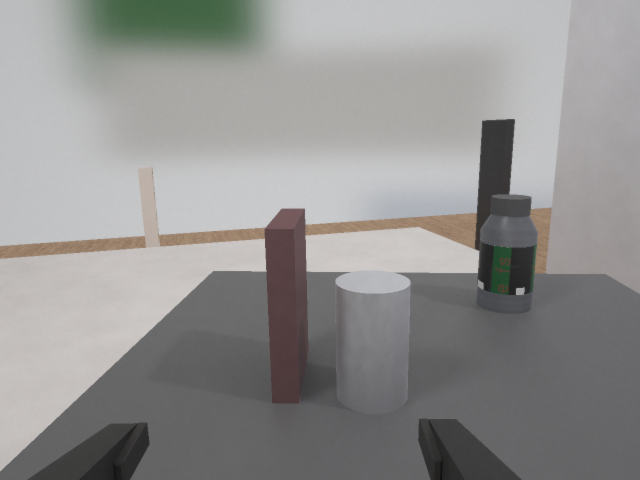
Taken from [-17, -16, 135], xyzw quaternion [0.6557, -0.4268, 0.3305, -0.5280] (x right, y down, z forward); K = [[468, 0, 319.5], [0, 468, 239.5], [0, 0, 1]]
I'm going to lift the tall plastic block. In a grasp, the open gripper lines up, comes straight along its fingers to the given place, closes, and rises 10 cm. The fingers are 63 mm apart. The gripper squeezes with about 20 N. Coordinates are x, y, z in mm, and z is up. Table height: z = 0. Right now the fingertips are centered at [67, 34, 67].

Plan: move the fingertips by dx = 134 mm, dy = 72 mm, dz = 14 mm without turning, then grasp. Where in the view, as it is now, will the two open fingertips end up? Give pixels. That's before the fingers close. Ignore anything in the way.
[228, 236] and [344, 234]

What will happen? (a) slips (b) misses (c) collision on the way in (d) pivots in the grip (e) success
e
